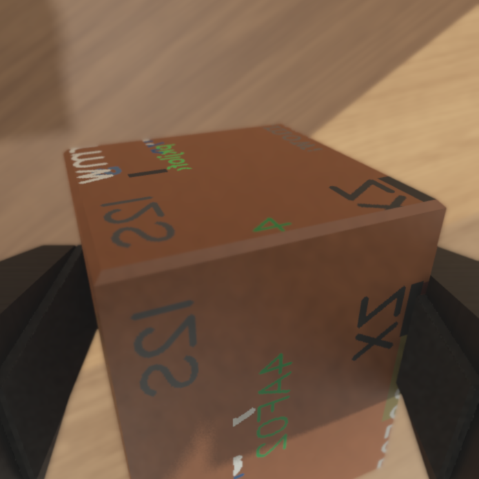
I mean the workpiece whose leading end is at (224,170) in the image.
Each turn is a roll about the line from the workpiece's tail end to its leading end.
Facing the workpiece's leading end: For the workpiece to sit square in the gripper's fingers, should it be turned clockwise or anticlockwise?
clockwise
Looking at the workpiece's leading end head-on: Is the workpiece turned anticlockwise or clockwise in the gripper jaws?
anticlockwise
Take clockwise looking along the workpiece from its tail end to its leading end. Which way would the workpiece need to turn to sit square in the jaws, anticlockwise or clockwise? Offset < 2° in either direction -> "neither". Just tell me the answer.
anticlockwise
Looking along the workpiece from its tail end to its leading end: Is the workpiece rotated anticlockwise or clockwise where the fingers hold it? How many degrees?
clockwise, 23°
